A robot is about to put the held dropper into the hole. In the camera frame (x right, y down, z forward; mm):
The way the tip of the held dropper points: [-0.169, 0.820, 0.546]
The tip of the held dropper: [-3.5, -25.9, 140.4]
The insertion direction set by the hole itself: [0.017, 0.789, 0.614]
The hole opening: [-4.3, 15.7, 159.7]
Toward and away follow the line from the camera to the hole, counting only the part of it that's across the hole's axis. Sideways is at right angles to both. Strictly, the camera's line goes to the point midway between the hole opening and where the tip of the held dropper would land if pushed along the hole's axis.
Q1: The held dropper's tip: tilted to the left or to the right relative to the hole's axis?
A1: left
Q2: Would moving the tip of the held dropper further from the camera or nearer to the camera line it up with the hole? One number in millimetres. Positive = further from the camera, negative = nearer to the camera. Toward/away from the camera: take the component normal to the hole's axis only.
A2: -10.2
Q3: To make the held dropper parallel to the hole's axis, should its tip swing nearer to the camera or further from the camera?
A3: further
